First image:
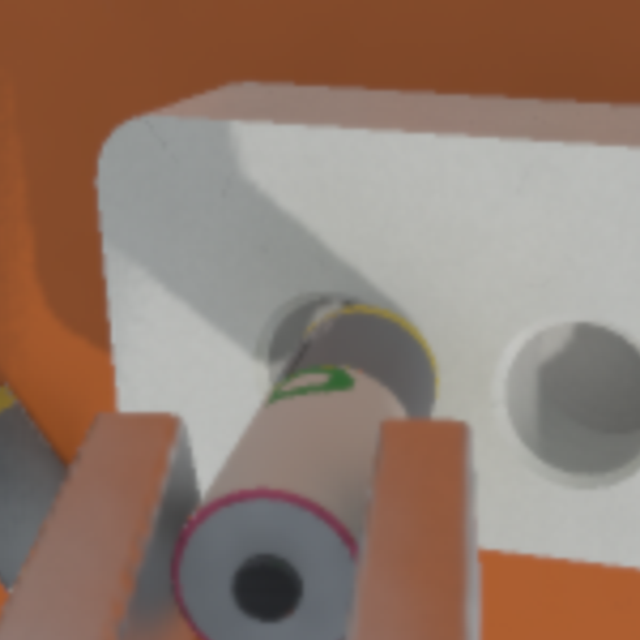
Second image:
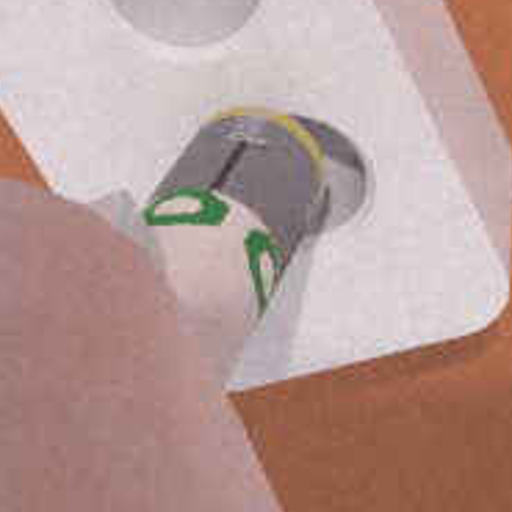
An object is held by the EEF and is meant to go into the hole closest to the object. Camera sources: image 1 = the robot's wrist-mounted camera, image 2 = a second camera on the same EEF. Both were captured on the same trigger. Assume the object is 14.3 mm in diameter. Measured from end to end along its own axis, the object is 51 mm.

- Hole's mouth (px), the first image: [334, 378]
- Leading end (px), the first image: [366, 377]
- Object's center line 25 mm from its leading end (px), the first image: [325, 465]
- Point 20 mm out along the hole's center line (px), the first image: [252, 444]
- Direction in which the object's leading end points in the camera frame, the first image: [0.05, -0.43, 0.90]
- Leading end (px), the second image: [256, 170]
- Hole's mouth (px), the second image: [290, 184]
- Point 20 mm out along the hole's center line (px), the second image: [262, 309]
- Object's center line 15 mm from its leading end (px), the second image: [217, 234]
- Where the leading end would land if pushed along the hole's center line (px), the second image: [260, 155]
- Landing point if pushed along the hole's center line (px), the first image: [375, 369]
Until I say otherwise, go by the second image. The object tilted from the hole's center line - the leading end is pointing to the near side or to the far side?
Far side
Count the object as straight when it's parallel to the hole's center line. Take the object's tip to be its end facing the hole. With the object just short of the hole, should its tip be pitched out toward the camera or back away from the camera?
Out toward the camera
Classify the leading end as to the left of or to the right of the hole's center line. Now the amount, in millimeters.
3.6 mm left
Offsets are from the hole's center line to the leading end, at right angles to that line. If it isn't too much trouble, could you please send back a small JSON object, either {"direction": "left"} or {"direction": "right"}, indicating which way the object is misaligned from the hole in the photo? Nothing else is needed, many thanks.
{"direction": "left"}
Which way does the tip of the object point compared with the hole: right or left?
Right
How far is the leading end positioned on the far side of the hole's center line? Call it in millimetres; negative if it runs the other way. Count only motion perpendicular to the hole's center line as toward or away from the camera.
-2.7
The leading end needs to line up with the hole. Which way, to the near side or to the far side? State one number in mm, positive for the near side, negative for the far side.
-2.7
